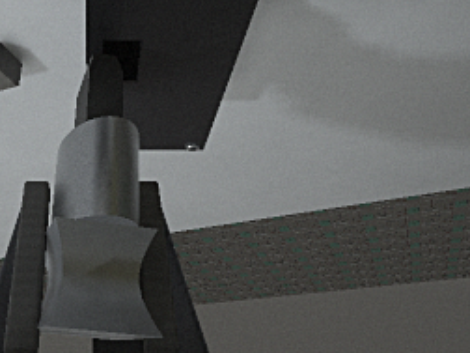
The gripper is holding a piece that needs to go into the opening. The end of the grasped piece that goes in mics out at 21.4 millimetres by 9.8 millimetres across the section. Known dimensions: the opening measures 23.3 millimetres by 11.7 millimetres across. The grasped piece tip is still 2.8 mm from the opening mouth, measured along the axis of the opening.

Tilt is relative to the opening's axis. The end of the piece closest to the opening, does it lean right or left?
It leans right.

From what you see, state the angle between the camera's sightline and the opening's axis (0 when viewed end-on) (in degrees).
57.7°

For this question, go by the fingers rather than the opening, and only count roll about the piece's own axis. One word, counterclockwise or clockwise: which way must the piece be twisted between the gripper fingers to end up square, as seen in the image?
counterclockwise

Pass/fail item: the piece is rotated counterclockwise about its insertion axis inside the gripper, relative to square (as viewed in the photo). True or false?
False

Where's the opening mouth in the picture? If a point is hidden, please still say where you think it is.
(121, 62)

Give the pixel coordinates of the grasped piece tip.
(99, 65)

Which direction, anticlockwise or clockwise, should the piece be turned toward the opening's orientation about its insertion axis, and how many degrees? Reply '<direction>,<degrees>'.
anticlockwise,11.5

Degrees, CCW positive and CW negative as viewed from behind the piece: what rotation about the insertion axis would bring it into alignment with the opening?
11.5°

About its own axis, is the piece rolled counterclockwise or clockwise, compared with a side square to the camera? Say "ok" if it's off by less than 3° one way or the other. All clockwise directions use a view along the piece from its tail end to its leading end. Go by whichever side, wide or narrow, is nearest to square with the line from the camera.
clockwise

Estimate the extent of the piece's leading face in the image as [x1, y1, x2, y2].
[84, 52, 115, 77]

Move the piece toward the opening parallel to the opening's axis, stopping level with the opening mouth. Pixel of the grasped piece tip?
(99, 57)

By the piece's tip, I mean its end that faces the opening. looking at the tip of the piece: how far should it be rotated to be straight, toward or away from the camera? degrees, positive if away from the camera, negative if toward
+5.1°
